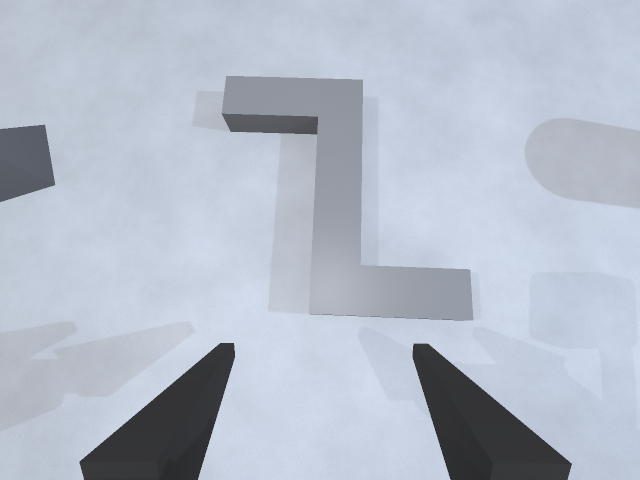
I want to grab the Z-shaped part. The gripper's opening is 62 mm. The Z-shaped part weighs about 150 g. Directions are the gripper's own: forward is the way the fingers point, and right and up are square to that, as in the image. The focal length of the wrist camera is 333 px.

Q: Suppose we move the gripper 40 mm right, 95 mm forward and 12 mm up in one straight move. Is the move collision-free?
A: No

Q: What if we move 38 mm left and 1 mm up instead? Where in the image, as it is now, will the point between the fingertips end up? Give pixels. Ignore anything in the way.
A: (215, 346)

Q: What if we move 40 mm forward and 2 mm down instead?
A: (323, 301)

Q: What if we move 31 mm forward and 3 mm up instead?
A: (323, 300)

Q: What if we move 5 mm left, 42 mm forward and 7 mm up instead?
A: (312, 282)
